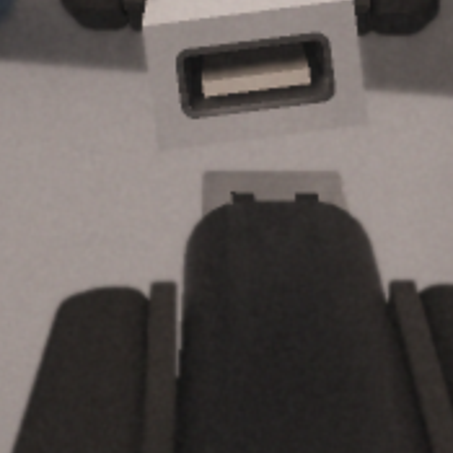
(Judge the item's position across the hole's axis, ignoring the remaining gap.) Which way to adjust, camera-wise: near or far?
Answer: Near.

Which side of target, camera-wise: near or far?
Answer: Far.

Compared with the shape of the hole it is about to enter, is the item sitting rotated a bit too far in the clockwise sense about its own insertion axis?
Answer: Yes
